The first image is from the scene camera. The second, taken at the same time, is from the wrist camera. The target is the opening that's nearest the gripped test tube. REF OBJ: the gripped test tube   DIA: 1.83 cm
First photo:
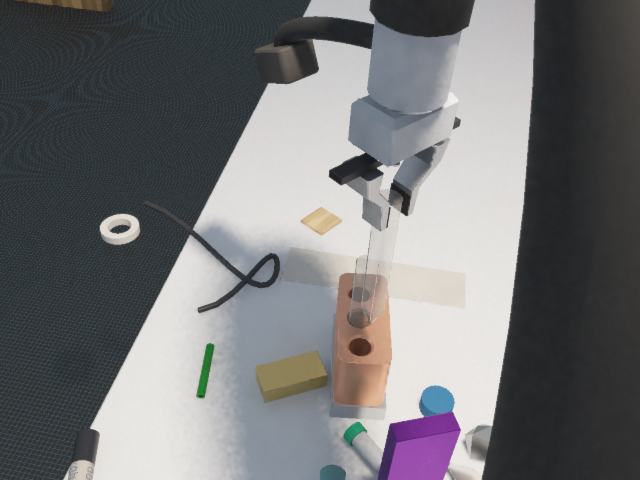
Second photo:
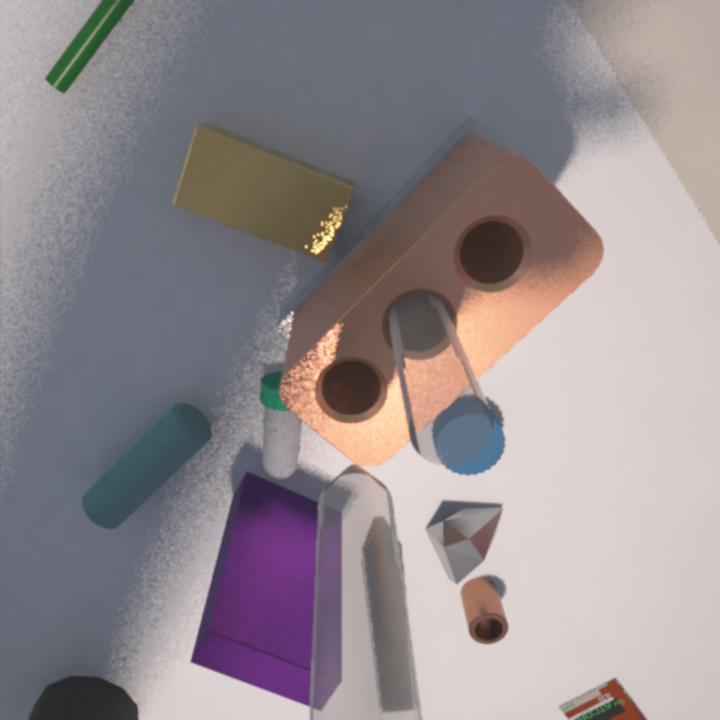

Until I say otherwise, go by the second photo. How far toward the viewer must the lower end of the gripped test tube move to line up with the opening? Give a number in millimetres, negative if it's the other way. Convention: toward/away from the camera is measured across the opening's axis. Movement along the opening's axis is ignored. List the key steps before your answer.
The second photo: tip at [354, 471], opening at [351, 391]
The first photo: tip at [370, 320], opening at [360, 345]
Let g be the gap along the axis, d the offset away from the second photo's camera, and s the offset to the right in the second photo
s ≈ 0.1 mm
In the second photo it looks 21.5 mm out along the axis: 0.42 g + 0.91 d = 21.5
In the first photo it looks 20.2 mm out along the axis: 0.63 g - 0.47 d + 0.61 s = 20.2
Solving: g = 36.9 mm, d = 6.6 mm
So: 6.6
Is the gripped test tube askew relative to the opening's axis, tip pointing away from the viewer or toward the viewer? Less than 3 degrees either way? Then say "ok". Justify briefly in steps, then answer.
If it were straight, the gripped test tube would be seen about 31° from end-on
It's seen about 30° from end-on
Its back end leans 31 - 30 = 1° toward the viewer, so its tip points away from the viewer
So: ok
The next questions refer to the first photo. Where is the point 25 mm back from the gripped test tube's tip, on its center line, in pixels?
[374, 298]
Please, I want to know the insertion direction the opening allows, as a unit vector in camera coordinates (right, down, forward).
[-0.05, 0.74, 0.67]
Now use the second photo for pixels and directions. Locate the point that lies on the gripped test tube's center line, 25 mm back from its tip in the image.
[356, 526]
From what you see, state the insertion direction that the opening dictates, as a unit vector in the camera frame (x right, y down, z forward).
[-0.03, -0.37, 0.93]
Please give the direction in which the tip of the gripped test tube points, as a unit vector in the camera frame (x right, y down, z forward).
[-0.04, -0.36, 0.93]
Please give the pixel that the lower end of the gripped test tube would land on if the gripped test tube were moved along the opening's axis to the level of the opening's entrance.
[352, 410]
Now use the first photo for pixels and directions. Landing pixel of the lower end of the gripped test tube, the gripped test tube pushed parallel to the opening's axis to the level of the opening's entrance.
[366, 350]
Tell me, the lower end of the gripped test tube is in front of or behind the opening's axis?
in front
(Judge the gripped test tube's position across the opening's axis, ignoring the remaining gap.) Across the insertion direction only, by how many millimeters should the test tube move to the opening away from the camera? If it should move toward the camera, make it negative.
+4.0 mm
